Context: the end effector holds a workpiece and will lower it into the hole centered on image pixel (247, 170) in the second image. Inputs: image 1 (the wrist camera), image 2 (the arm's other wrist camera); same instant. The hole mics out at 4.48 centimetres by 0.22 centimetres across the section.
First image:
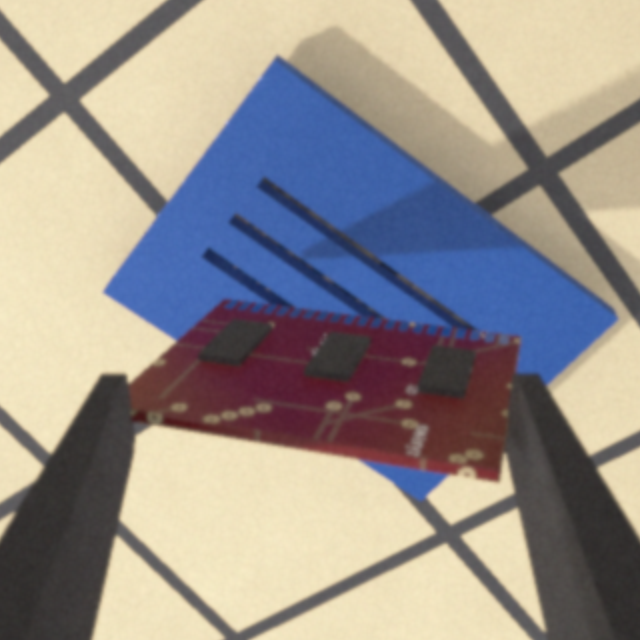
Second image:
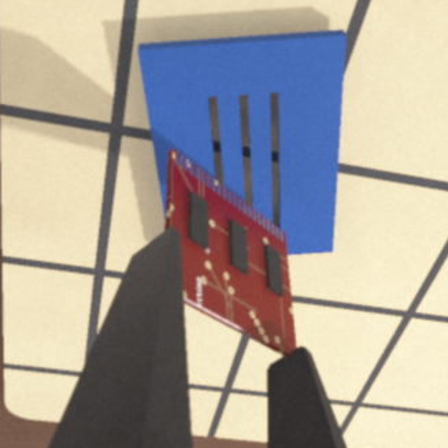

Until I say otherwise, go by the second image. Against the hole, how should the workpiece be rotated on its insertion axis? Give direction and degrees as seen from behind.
Clockwise 37°
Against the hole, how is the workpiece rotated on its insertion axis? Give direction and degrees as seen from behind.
Anticlockwise 37°
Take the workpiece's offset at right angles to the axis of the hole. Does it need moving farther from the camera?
Yes.
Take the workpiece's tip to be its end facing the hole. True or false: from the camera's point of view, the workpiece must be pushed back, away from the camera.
True
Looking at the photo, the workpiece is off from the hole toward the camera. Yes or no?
Yes
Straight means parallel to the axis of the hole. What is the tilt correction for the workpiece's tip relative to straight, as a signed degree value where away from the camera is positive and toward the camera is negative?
+15°
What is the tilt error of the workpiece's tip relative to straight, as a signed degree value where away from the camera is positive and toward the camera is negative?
-15°
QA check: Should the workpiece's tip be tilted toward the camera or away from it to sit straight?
The tip should be tilted 15° away from the camera.
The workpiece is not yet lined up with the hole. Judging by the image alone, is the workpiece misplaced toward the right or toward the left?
Toward the left
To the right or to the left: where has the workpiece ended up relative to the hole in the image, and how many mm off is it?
To the left, 4.5 mm
